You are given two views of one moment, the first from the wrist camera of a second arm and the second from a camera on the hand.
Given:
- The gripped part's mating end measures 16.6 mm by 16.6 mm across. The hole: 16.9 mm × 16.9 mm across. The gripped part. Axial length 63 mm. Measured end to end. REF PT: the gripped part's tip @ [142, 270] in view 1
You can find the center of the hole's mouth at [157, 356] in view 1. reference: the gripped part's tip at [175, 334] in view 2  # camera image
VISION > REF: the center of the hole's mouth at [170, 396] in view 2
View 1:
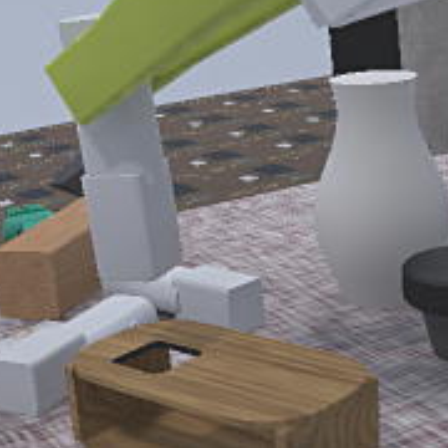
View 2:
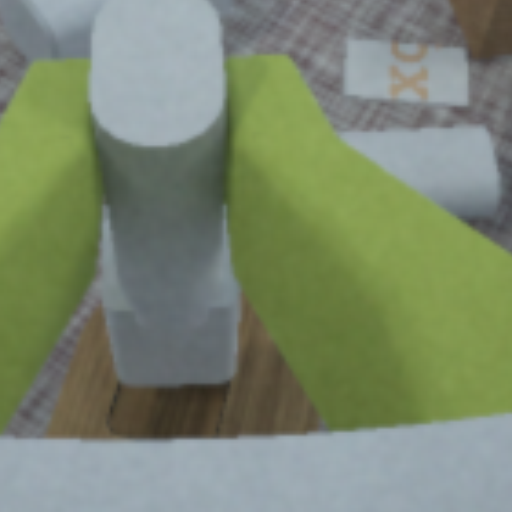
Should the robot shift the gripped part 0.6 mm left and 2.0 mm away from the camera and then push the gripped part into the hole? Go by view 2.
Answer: Not yet. That move goes the wrong way. Turn the gripped part 15° clockwise, as seen from its rear end. Move the gripped part 0.6 mm left and 2.0 mm towards the camera. Then guide it straight in.
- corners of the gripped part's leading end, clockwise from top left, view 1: [98, 280], [131, 259], [185, 260], [153, 282]
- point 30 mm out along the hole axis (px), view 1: [144, 241]
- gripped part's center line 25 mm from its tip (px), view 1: [125, 171]
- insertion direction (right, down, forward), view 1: [0.15, 0.94, 0.30]
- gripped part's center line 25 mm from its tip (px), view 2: [170, 253]
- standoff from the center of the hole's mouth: 22.4 mm
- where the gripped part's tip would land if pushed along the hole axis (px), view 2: [174, 385]
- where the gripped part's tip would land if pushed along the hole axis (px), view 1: [151, 355]

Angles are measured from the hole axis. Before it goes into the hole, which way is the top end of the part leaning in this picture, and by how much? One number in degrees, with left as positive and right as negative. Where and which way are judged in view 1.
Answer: 3°

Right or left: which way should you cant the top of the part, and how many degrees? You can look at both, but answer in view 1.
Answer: Right, 3 degrees

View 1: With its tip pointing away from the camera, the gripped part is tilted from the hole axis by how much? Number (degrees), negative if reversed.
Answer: +1
